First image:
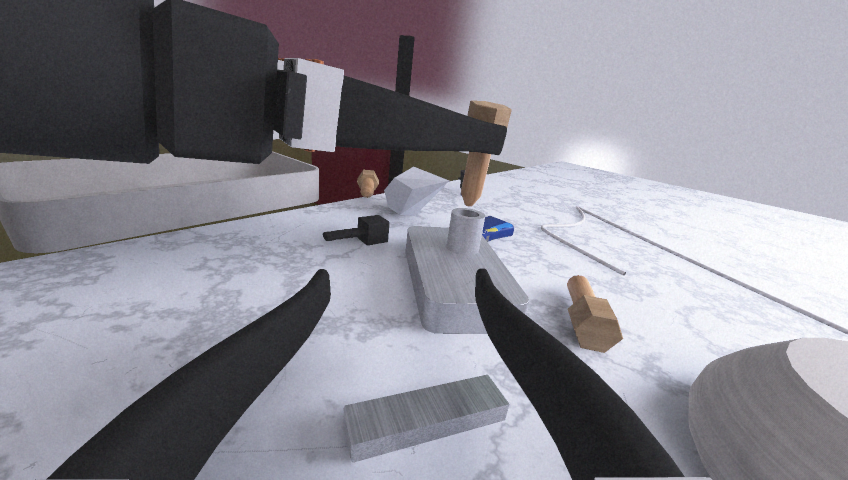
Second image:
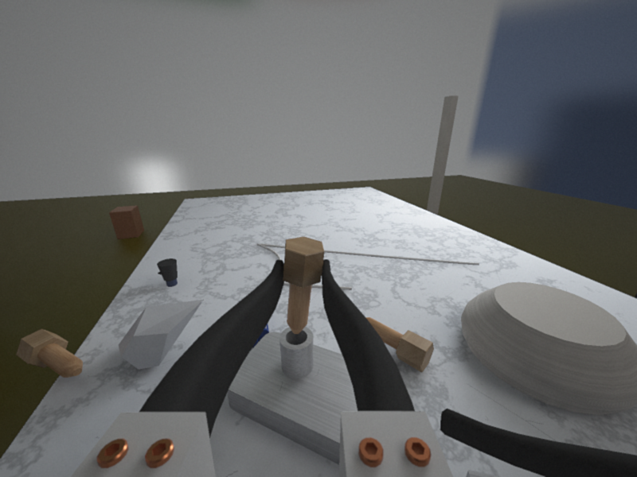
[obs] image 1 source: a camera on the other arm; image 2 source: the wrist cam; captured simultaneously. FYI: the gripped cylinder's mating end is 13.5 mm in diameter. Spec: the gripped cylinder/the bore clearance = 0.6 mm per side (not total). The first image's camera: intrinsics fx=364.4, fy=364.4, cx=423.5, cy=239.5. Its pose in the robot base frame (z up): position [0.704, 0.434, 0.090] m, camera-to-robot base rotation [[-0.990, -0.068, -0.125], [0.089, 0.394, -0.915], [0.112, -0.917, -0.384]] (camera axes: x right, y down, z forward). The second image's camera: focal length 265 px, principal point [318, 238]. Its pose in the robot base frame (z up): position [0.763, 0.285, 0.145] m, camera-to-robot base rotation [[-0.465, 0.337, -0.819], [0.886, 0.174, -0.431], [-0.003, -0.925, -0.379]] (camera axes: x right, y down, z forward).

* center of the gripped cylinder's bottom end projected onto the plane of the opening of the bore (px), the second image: [296, 338]
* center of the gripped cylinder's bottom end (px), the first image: [468, 204]
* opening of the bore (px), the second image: [296, 336]
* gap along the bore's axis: 6.0 mm
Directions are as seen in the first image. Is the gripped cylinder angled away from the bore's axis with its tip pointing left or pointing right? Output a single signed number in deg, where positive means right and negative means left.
-3
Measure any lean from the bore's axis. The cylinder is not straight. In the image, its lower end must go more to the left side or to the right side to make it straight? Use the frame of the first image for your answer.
right
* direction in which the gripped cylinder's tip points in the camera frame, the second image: [-0.11, 0.91, 0.41]
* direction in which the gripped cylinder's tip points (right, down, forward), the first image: [-0.14, 0.87, 0.48]
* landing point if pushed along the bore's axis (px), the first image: [467, 213]
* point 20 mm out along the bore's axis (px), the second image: [295, 312]
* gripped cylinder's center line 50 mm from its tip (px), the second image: [302, 265]
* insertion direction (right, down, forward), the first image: [-0.11, 0.92, 0.38]
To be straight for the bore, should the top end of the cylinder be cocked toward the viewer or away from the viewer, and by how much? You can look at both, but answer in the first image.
Away from the viewer, 6°
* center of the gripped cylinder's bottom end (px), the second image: [296, 331]
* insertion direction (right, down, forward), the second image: [0.00, 0.93, 0.38]
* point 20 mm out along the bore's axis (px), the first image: [473, 184]
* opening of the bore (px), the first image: [468, 213]
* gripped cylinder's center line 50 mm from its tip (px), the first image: [485, 128]
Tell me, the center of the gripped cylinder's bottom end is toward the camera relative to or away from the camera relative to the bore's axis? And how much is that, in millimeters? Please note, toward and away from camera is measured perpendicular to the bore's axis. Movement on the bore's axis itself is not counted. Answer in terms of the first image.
toward, 1.0 mm
